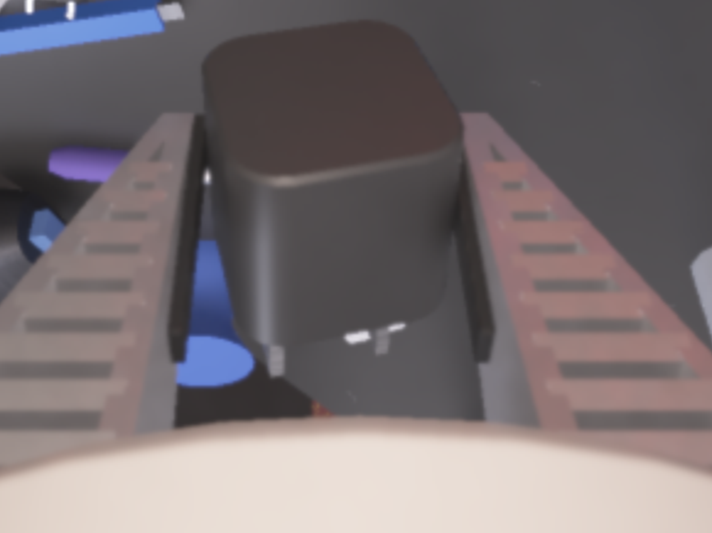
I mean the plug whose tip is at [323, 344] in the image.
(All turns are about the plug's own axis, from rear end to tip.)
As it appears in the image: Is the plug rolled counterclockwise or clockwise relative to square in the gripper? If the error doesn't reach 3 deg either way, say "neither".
counterclockwise
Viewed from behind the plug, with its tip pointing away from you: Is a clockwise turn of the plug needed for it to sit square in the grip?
yes
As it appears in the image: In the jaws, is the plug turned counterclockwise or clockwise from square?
counterclockwise
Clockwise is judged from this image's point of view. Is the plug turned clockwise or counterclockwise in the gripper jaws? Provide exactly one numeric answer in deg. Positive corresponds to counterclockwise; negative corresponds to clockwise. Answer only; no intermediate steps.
14
